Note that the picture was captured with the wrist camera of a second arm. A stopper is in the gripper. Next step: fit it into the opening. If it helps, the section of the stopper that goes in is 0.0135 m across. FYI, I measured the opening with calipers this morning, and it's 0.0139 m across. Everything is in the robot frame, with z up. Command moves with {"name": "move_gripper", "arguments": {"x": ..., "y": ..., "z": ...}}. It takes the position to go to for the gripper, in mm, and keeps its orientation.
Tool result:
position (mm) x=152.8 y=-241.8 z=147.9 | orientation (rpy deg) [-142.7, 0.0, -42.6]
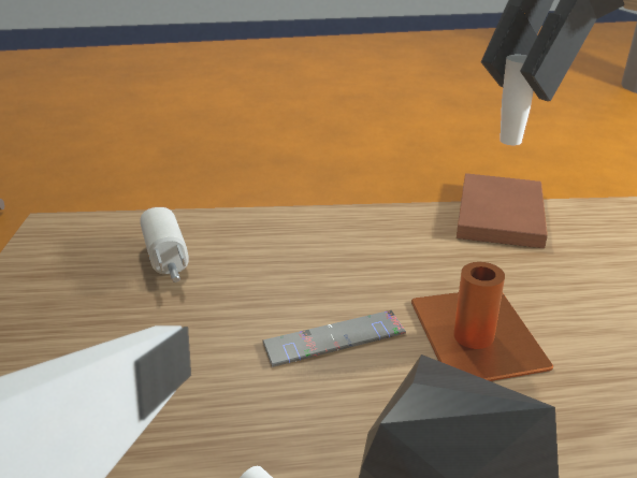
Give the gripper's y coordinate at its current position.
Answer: -241.8
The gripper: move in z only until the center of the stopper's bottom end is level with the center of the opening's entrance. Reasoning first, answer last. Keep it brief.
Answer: Now at x=152.8 y=-241.8 z=147.9
Move by x=0.0 y=0.0 z=-73.0
x: 152.8 + 0.0 = 152.8
y: -241.8 + 0.0 = -241.8
z: 147.9 - 73.0 = 74.9
Answer: {"name": "move_gripper", "arguments": {"x": 152.8, "y": -241.8, "z": 74.9}}
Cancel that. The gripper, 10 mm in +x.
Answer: {"name": "move_gripper", "arguments": {"x": 162.8, "y": -241.8, "z": 147.9}}
